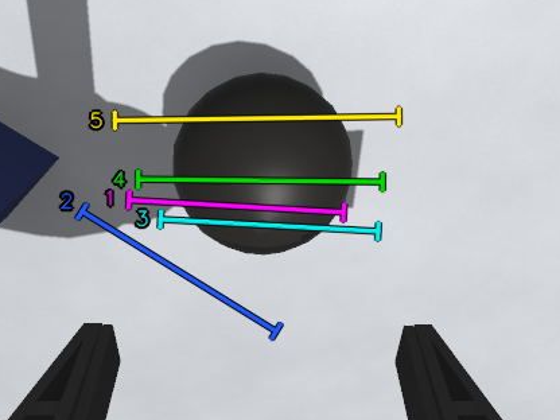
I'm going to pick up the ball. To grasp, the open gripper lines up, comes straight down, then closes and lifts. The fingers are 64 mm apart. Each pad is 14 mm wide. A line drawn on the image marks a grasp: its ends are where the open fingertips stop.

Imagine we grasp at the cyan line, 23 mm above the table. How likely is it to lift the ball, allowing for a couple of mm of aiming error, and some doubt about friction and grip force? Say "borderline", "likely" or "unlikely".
unlikely
